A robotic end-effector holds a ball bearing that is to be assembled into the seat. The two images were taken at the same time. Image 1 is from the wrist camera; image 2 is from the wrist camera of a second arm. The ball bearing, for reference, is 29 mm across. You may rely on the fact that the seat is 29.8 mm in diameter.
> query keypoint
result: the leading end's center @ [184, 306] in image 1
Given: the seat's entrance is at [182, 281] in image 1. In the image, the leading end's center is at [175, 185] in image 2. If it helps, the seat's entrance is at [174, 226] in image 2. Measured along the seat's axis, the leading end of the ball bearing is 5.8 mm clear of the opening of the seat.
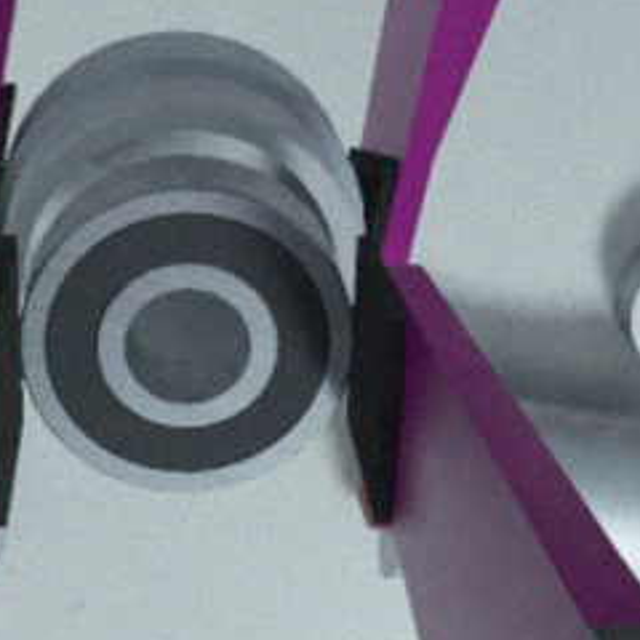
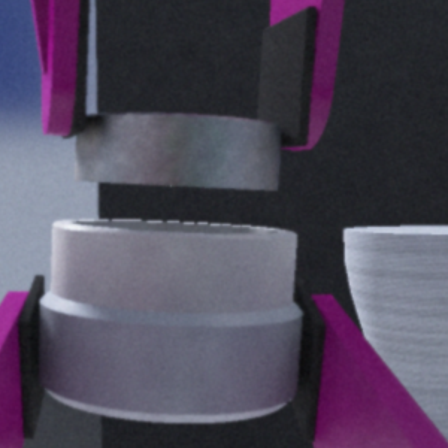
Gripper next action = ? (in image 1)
It's lined up and straight, so push it straight in.
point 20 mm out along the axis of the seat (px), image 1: [188, 373]
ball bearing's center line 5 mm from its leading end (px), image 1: [186, 328]
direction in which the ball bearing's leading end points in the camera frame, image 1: [-0.03, -0.38, 0.92]
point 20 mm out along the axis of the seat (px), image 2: [181, 84]
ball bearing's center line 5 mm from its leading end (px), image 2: [177, 150]
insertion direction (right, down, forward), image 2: [-0.04, 0.99, 0.13]
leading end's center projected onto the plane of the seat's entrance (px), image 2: [173, 226]
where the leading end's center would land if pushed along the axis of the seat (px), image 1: [183, 281]
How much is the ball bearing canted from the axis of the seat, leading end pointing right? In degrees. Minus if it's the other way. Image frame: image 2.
0
